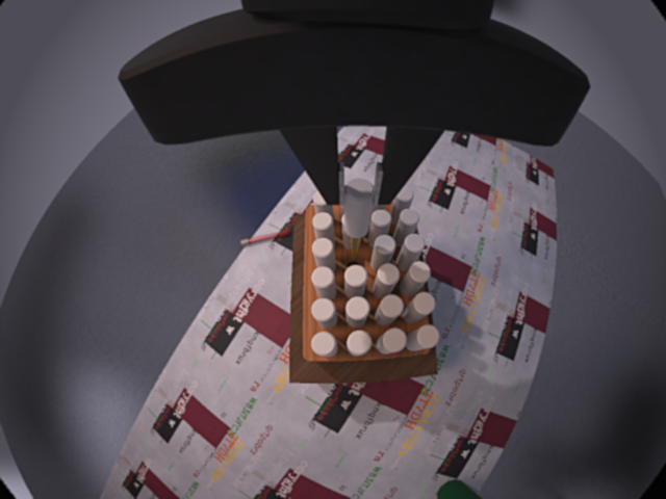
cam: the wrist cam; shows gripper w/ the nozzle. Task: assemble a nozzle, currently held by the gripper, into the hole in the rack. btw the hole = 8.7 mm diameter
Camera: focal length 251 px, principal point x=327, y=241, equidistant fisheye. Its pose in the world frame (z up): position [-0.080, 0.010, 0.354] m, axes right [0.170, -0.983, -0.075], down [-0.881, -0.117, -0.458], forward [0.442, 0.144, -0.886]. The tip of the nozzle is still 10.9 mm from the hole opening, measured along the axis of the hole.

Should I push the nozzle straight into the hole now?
Not yet. Shift the nozzle 0.9 mm toward the viewer. Then guide it straight in.
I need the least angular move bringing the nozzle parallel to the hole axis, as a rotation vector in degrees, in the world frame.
[-1, -1, 0]
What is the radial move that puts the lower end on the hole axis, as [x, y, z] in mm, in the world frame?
[-0.9, 0.1, 0.0]
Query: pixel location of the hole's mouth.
x=353, y=266
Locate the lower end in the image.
x=353, y=259
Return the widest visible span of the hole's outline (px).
11
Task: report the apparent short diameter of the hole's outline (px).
10
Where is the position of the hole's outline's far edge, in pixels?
x=353, y=261
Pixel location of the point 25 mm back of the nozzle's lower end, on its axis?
x=355, y=244
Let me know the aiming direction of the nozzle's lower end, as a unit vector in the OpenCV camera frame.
[0.06, 0.48, 0.88]
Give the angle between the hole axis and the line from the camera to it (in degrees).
22
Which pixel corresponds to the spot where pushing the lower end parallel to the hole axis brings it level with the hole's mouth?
x=353, y=265
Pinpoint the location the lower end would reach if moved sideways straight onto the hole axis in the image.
x=353, y=260
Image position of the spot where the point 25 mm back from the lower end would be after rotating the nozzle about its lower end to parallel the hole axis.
x=354, y=244
